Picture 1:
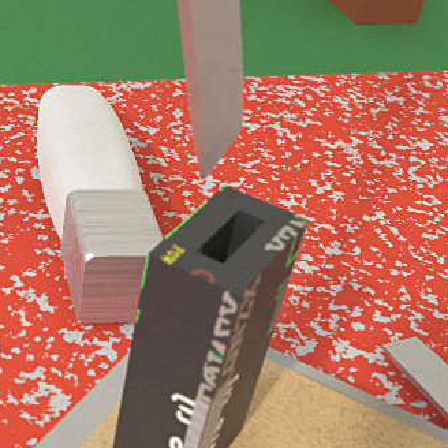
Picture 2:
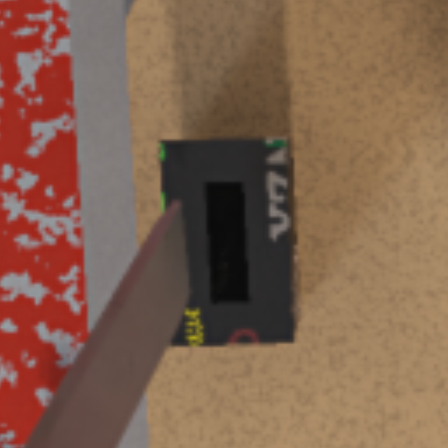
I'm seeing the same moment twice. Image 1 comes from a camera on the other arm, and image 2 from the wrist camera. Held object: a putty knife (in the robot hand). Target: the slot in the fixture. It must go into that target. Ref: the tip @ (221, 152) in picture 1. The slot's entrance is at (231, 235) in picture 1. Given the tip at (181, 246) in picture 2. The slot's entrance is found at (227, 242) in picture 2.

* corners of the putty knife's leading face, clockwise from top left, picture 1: (237, 127), (242, 128), (205, 178), (200, 177)
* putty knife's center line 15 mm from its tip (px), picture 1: (214, 57)
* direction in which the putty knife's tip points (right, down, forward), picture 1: [0.20, 0.59, 0.79]
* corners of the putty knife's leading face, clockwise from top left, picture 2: (173, 200), (181, 200), (190, 292), (182, 292)
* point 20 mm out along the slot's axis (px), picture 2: (218, 252)
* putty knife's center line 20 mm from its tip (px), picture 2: (144, 315)
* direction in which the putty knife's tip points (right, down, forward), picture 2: [0.00, -0.45, 0.89]
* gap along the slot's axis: 11.5 mm
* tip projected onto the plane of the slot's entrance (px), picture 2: (188, 241)
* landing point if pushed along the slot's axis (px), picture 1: (205, 223)
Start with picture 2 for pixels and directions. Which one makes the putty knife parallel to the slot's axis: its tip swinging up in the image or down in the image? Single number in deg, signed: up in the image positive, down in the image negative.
-17
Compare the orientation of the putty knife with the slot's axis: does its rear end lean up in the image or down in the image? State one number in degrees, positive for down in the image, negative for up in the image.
17
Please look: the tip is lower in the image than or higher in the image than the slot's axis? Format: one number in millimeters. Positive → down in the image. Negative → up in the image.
-0.2
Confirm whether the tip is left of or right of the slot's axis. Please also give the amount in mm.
4.3 mm left
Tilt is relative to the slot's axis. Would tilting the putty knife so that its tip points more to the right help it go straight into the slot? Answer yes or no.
no
